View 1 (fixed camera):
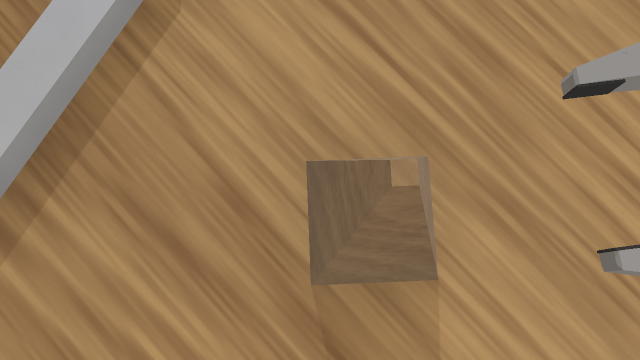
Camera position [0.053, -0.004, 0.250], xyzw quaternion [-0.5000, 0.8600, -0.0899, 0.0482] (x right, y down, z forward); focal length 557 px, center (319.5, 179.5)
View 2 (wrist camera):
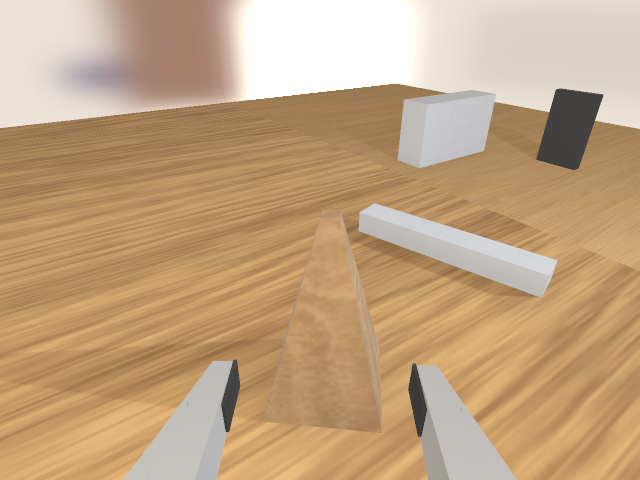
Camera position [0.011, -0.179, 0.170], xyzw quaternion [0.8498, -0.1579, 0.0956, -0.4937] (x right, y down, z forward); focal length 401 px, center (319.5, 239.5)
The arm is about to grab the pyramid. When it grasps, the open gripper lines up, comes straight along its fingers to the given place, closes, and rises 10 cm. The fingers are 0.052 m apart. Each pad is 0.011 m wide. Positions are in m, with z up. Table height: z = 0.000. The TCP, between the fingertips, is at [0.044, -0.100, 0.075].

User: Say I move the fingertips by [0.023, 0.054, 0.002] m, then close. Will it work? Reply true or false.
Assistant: true

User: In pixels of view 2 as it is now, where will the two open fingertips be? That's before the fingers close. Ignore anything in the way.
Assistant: [266, 262] and [387, 264]

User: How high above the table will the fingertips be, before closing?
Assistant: 0.076 m

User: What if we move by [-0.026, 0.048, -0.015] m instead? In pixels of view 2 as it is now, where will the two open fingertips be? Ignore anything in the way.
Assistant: [152, 330] and [282, 333]

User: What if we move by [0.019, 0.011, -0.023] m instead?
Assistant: [288, 380] and [429, 384]

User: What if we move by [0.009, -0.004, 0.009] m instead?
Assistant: [268, 353] and [447, 357]

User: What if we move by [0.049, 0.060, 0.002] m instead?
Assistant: [317, 244] and [430, 246]
